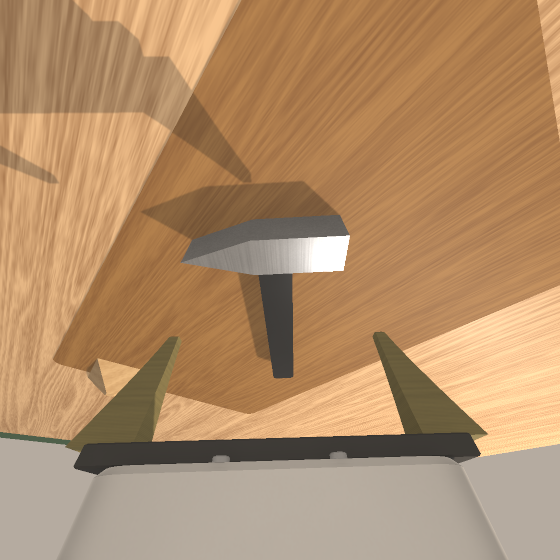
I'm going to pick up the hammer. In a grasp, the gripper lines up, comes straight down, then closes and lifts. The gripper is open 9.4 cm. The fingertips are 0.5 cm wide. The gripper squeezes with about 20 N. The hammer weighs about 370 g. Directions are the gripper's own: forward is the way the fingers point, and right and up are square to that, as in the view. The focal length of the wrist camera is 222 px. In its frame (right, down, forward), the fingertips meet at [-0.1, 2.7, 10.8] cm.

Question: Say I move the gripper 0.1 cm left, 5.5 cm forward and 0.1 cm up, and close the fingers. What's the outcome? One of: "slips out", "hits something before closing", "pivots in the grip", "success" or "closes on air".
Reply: success

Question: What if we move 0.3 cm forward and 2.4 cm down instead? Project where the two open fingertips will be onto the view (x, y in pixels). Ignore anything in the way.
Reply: [195, 357] and [359, 353]

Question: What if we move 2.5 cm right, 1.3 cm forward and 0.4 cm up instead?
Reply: [233, 310] and [414, 306]

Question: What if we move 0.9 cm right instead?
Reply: [198, 338] and [391, 333]

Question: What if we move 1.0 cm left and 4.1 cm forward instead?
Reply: [184, 282] and [336, 279]

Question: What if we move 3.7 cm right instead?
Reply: [256, 336] and [448, 332]

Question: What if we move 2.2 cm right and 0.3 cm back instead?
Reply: [224, 343] and [421, 339]

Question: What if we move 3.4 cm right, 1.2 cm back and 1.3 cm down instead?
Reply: [251, 374] and [444, 369]
